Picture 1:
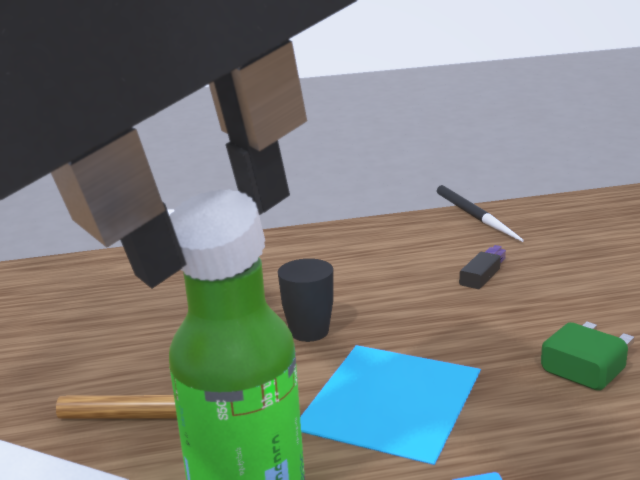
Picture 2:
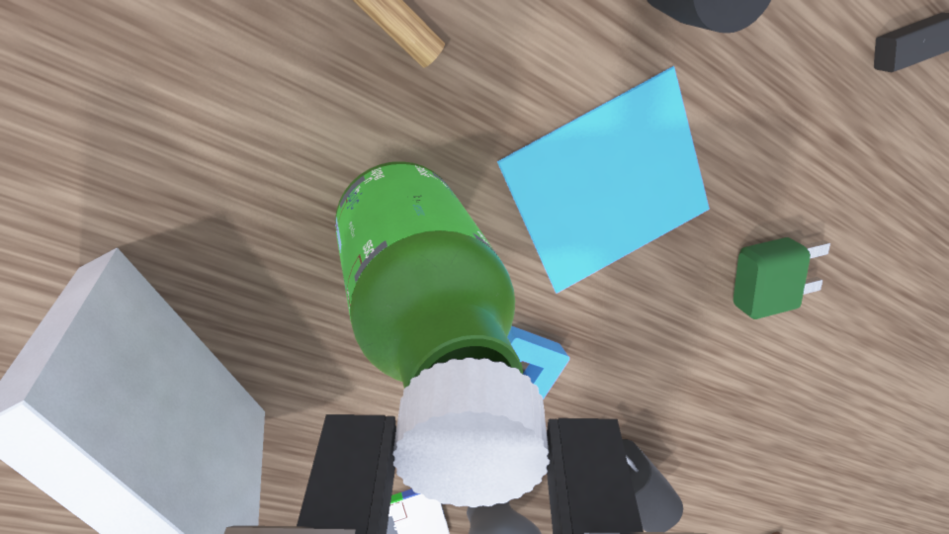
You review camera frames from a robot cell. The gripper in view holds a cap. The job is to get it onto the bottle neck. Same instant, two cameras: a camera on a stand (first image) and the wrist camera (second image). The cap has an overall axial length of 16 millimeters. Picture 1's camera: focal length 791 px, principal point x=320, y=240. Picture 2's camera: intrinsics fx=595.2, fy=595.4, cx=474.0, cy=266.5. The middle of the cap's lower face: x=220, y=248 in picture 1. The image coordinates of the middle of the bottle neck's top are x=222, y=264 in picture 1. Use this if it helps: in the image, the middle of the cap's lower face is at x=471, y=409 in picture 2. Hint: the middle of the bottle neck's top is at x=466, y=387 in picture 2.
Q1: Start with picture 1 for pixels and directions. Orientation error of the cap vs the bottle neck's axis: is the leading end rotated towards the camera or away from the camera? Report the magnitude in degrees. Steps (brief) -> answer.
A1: If it were straight, the cap would be seen about 67° from end-on
It's seen about 51° from end-on
Its tail end leans 67 - 51 = 16° towards the camera, so its leading end points away from the camera
Final answer: 16° away
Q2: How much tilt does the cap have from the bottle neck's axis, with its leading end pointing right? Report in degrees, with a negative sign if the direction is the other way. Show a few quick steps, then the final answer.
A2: Leading end at x=220, y=248
10 mm back along its center line: x=214, y=229
If it were straight, that would be at x=218, y=225
The difference has a component of 3.8 px left
At about 2.61 px/mm, that's 3.8 / 2.61 = 1.5 mm
Its tail end leans asin(1.5 / 10) = 9° that way, so its leading end points right
Final answer: 9
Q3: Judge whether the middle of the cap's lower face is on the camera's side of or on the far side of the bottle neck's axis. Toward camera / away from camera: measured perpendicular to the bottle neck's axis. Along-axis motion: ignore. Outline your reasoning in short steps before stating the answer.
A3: Picture 1: leading end at x=220, y=248, bottle neck at x=222, y=264
Picture 2: leading end at x=471, y=409, bottle neck at x=466, y=387
Let g be the gap along the axis, d the offset away from picture 1's camera, and s the offset to the right in picture 1
s ≈ 0.0 mm
In picture 1 it looks 6.1 mm out along the axis: 0.91 g + 0.41 d = 6.1
In picture 2 it looks 5.3 mm out along the axis: 0.65 g - 0.5 d + 0.57 s = 5.3
Solving: g = 7.2 mm, d = -1.2 mm
Final answer: Camera's side
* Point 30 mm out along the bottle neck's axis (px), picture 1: x=214, y=193
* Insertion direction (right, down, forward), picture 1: [0.05, 0.92, 0.39]
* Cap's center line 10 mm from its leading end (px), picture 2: x=471, y=442
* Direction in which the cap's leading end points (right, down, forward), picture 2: [0.01, -0.59, 0.81]
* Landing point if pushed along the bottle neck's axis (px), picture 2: x=464, y=391
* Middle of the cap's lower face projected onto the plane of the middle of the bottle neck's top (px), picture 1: x=222, y=265
